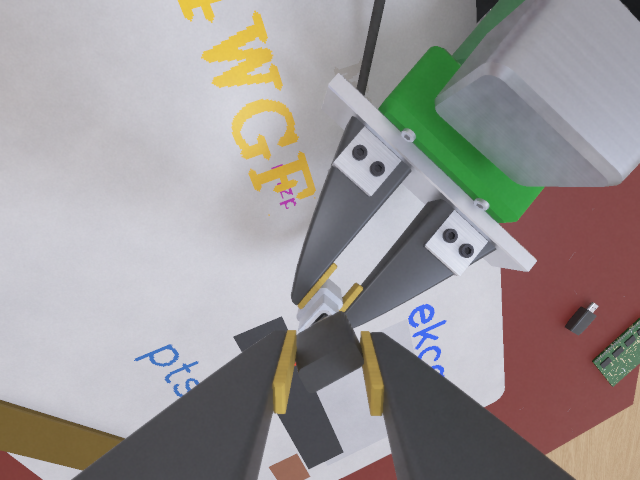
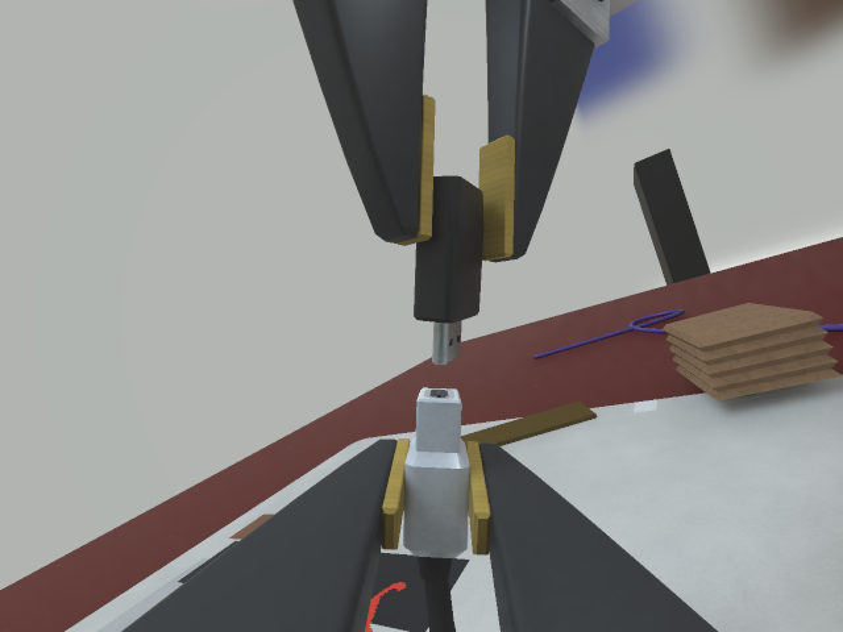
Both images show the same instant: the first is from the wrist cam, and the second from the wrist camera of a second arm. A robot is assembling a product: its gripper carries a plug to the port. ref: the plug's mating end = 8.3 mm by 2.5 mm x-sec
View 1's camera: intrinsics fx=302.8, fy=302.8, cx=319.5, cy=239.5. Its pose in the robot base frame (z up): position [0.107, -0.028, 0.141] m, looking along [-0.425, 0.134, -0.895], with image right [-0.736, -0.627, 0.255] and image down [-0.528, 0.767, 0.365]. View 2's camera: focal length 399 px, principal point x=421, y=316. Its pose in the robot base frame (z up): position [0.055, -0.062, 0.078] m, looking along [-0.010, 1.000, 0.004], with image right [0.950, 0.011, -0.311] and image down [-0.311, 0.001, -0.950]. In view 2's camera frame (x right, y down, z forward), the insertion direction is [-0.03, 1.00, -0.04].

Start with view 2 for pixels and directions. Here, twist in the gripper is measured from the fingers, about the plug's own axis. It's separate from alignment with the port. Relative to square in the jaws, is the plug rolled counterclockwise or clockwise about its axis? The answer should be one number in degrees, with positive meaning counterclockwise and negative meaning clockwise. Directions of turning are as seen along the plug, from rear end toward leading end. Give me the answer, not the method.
28

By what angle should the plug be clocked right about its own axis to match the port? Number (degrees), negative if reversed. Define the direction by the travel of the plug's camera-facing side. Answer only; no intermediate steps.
21

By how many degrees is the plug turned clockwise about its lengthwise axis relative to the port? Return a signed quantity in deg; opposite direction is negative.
21

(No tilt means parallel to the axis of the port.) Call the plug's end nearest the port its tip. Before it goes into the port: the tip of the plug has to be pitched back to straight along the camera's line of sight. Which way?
Toward the lens

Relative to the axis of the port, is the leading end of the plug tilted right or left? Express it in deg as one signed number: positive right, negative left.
-1

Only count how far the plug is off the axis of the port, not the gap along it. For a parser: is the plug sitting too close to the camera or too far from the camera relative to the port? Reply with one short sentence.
It is too close to the camera.

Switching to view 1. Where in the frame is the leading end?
x=322, y=323

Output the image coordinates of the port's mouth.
x=318, y=323

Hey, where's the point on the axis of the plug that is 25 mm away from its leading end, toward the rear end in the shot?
x=330, y=362

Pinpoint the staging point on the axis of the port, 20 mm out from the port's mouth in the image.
x=315, y=360

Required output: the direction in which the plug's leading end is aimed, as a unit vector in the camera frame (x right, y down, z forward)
[-0.06, -0.06, 1.00]

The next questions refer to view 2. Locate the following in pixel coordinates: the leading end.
x=446, y=359

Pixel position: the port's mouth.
x=439, y=393

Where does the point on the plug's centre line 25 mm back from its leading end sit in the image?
x=454, y=201

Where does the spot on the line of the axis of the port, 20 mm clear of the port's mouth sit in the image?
x=442, y=276

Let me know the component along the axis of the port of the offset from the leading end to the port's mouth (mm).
6.0 mm

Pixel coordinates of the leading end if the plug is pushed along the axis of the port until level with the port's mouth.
x=445, y=396

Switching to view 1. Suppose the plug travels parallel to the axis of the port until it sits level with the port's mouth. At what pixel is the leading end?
x=322, y=314
